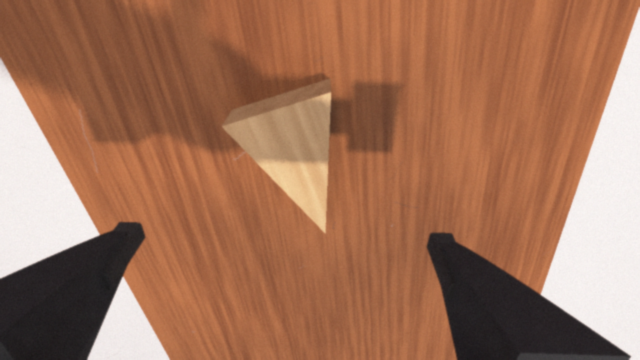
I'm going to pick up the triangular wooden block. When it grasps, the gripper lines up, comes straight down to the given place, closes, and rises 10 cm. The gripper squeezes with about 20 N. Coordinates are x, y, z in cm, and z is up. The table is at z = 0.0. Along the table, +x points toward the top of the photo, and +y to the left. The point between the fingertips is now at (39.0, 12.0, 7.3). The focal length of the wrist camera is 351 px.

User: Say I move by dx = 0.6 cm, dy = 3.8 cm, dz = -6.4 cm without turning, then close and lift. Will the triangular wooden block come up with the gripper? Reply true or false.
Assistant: false
